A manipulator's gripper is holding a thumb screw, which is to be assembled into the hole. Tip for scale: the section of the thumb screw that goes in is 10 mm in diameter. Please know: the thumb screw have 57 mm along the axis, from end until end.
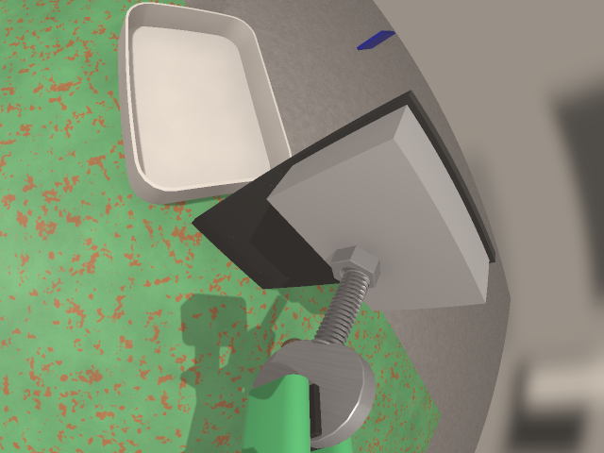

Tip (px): (357, 277)
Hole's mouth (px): (352, 276)
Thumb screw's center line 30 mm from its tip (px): (322, 355)
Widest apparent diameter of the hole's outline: 26 px
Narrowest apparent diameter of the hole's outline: 13 px
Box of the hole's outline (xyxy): [340, 267, 365, 283]
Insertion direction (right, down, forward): [0.44, -0.69, 0.57]
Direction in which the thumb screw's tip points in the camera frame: [0.44, -0.69, 0.57]
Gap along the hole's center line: 7 mm
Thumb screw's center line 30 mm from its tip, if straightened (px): (322, 355)
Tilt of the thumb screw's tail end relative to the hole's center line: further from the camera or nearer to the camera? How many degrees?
0°
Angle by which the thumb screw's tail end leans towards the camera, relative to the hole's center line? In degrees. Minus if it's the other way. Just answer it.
0
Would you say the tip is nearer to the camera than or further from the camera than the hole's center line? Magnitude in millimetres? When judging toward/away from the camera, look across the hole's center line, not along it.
Nearer, 12 mm
